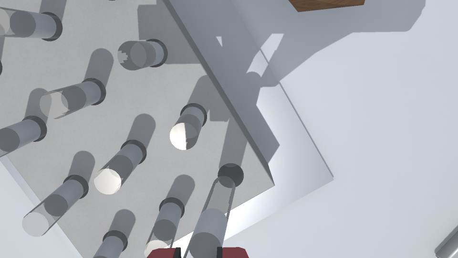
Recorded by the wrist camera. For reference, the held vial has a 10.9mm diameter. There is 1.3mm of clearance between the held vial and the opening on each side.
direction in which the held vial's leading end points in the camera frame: [0.10, -0.20, 0.97]
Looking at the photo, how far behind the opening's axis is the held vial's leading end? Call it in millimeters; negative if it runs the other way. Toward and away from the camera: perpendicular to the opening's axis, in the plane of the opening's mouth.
0.2
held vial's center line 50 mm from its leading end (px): (208, 236)
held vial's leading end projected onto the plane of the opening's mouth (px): (224, 176)
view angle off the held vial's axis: 21°
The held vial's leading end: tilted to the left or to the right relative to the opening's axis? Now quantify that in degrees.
right, 6°
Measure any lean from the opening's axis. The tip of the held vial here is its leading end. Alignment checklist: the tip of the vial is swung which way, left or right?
right
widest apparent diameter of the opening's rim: 26 px
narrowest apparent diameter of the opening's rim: 25 px
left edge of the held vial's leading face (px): (214, 185)
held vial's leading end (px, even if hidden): (224, 186)
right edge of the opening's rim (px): (243, 175)
